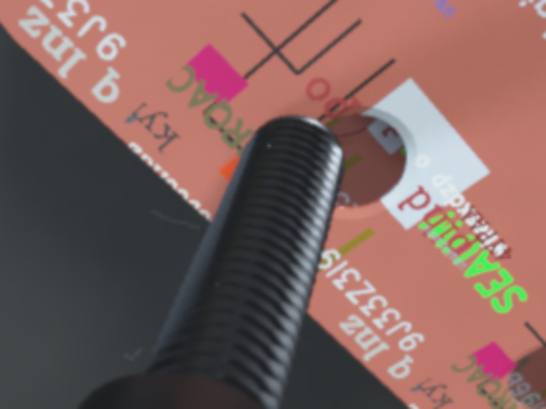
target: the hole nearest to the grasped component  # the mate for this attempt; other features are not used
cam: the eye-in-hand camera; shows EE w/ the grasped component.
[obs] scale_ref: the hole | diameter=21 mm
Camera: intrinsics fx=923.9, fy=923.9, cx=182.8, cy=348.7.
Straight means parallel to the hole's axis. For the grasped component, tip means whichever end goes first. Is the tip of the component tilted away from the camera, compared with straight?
Yes

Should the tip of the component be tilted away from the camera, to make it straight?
No

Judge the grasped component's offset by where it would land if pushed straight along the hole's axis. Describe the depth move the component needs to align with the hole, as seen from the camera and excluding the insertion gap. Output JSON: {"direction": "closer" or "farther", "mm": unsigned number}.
{"direction": "farther", "mm": 4.8}

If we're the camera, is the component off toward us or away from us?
toward us

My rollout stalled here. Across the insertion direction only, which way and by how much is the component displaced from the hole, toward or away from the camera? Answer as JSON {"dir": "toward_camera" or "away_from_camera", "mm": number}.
{"dir": "toward_camera", "mm": 4.8}

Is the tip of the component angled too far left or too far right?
Too far right

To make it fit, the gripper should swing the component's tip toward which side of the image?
Left

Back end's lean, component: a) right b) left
b

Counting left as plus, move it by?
-11.2 mm
